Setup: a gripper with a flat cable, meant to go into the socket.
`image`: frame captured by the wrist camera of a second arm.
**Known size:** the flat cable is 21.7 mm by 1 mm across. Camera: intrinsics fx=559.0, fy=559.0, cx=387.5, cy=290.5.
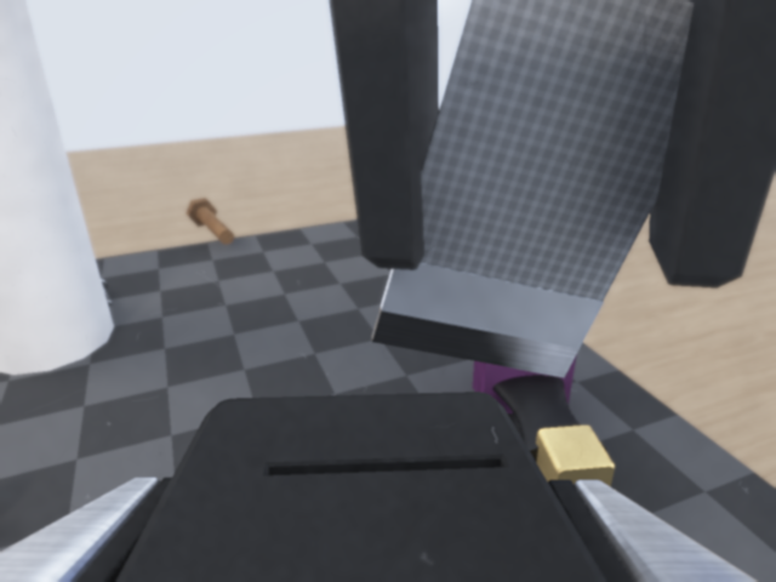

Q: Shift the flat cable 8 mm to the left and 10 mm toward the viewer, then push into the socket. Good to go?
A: No. Tilt the flat cable's tail end 16° to the left and 15° away from the viewer, pivoting on its tip. Then make that move, and push it straight in.
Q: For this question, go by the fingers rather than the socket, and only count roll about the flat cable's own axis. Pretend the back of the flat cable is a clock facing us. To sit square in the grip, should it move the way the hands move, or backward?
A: It should move the way the hands move, 18°.
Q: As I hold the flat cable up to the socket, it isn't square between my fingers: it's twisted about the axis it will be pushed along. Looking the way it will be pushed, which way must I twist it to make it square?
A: Clockwise
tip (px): [469, 357]
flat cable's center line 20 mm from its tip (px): [541, 184]
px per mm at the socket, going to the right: 10.5
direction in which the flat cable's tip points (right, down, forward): [-0.25, 0.84, 0.49]
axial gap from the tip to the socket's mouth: 7 mm
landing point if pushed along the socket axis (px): [467, 419]
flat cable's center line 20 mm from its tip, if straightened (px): [477, 166]
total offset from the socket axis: 13 mm
